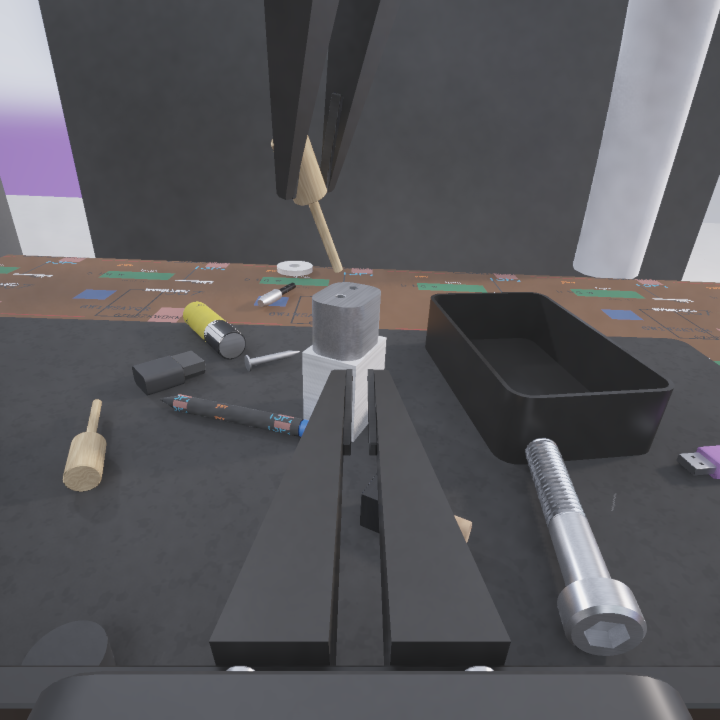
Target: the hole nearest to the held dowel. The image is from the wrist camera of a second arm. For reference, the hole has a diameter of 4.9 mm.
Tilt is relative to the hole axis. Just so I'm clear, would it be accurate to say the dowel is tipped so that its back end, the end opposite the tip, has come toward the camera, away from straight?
Yes
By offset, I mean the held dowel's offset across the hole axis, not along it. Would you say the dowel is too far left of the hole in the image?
Yes
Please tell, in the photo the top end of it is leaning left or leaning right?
left
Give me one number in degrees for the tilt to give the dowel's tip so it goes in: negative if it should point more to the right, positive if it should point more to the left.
+18°
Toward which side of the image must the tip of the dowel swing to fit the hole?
Left
